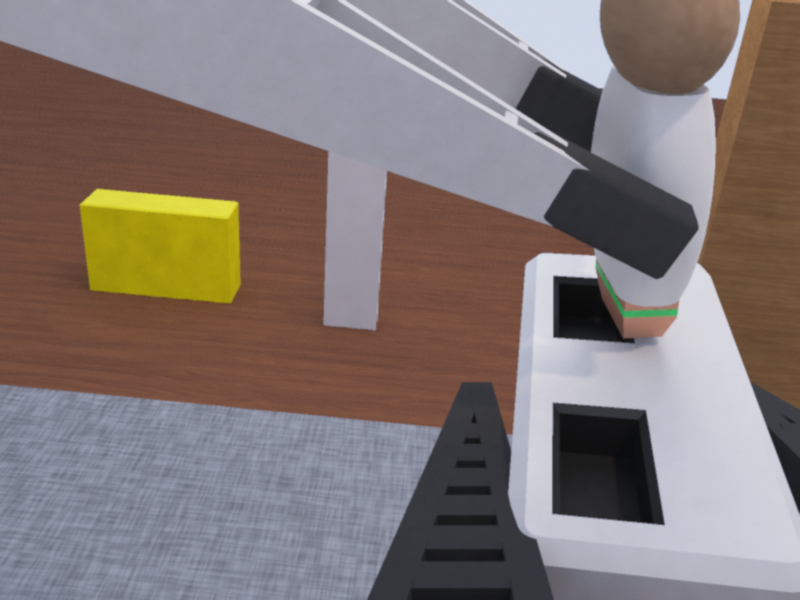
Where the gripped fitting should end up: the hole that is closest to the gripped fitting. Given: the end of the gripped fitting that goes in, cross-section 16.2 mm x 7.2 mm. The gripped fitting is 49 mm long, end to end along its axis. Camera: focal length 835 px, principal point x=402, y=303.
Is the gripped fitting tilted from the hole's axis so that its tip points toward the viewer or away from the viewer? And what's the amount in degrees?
0°
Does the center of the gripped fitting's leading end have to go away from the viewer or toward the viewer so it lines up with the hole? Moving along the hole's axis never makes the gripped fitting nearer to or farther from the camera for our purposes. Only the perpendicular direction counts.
Away
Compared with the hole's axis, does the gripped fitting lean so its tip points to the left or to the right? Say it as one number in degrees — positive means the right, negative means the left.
+1
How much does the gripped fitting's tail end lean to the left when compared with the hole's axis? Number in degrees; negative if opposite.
+1
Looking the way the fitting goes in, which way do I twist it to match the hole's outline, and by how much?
Clockwise, 11°
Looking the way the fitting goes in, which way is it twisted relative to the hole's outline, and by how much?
Counterclockwise, 11°
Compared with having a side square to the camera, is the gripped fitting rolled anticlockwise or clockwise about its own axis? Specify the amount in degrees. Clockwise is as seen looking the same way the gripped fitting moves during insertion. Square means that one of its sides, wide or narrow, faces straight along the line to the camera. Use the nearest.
18° anticlockwise
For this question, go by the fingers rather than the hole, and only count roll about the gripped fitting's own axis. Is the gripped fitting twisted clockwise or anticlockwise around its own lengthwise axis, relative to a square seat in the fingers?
Anticlockwise
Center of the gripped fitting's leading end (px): x=630, y=316
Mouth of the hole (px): x=591, y=306
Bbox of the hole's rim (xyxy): [558, 278, 628, 339]
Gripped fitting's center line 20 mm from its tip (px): x=645, y=184
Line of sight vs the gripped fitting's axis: 62°
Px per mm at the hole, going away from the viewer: 3.1
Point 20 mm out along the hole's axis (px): x=604, y=179
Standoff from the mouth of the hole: 1 mm
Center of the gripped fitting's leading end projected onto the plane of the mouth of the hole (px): x=630, y=321
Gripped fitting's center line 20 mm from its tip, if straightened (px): x=648, y=184
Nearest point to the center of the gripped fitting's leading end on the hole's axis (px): x=591, y=301
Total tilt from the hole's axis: 1°
